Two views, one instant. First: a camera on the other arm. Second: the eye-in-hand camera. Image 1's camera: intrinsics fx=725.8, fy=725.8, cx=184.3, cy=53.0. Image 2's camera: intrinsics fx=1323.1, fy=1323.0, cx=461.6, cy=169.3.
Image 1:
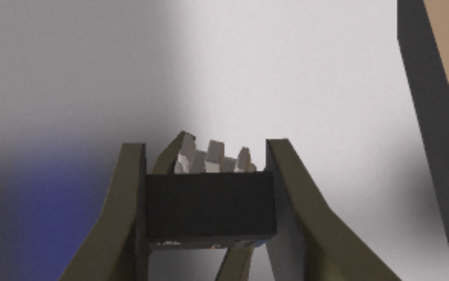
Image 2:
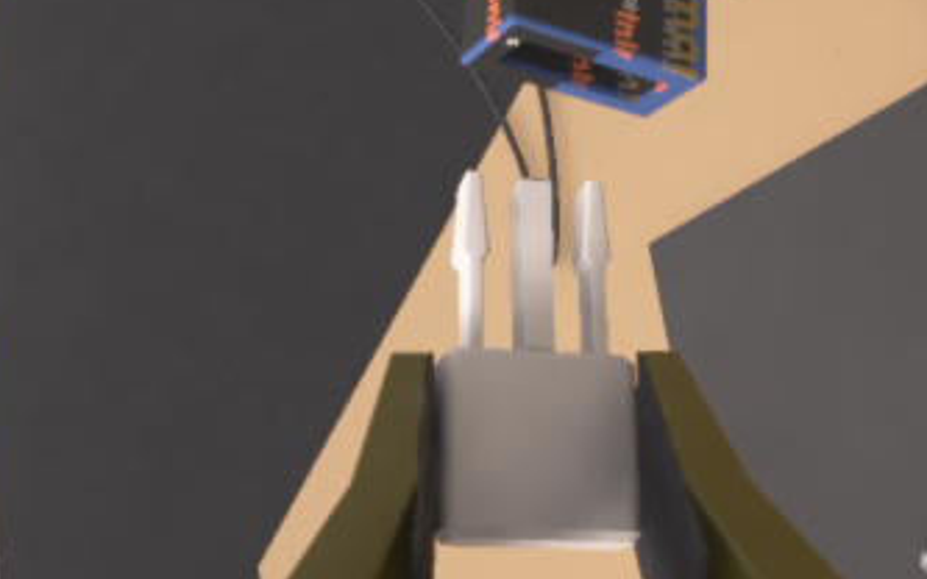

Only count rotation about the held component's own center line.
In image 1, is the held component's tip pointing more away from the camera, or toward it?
Toward
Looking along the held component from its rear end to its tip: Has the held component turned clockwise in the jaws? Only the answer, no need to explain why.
Yes
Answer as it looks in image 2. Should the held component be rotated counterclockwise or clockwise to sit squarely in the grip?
Counterclockwise
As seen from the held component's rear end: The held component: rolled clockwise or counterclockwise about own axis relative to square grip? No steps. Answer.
Clockwise
